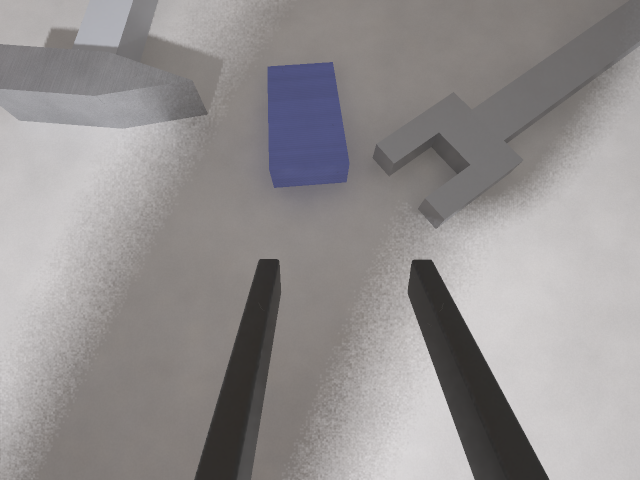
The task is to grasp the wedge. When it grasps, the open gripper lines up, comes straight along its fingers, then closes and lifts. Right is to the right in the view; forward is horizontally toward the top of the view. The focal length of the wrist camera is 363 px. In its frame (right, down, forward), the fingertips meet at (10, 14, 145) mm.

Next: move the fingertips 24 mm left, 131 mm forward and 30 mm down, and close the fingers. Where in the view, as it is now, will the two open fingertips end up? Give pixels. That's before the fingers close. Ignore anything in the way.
(252, 66) and (339, 66)

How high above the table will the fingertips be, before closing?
14 mm

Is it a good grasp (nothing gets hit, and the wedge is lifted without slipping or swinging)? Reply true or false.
false
